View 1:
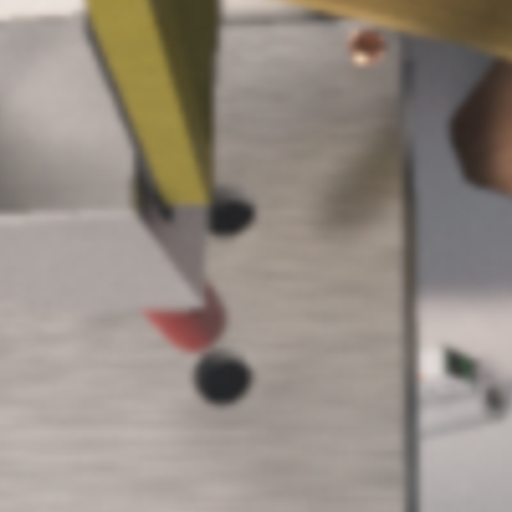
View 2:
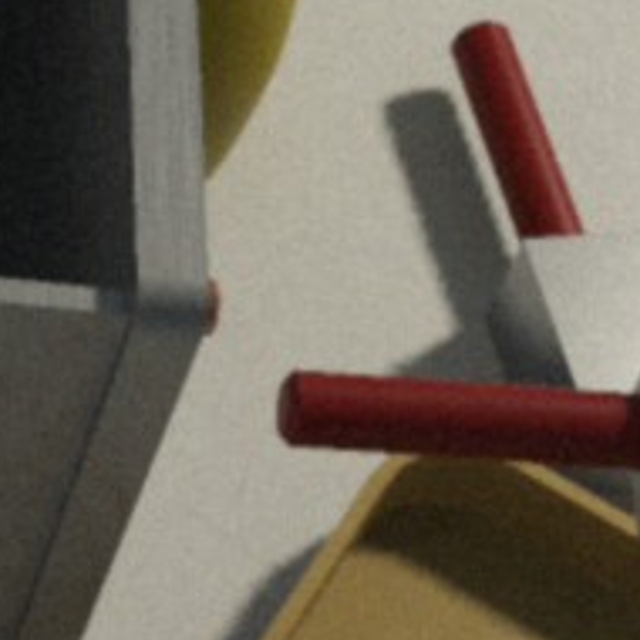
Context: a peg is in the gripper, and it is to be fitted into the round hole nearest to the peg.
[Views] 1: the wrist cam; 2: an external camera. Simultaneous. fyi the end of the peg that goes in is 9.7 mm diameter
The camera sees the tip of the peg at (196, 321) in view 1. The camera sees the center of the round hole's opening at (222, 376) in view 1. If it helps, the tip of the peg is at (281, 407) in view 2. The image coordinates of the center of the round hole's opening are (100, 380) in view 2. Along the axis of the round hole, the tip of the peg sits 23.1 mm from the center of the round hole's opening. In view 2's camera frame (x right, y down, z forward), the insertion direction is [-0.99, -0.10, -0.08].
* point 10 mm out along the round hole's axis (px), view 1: (212, 360)
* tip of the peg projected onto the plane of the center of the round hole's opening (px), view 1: (222, 363)
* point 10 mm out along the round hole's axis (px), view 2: (181, 388)
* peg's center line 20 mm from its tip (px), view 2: (442, 418)
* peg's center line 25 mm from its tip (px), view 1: (159, 275)
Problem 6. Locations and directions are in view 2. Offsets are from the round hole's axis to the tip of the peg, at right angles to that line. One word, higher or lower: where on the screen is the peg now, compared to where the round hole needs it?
lower
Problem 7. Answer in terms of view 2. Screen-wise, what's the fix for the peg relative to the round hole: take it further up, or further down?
Take it further up on the screen.
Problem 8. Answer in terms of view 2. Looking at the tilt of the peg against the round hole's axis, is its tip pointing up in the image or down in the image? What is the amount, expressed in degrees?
2 degrees down
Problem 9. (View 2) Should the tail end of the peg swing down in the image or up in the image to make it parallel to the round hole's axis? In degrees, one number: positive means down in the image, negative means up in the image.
2
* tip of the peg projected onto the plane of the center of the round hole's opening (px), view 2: (97, 389)
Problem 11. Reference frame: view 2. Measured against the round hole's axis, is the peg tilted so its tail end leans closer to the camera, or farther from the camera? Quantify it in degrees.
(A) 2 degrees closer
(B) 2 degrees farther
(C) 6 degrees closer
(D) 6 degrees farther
A
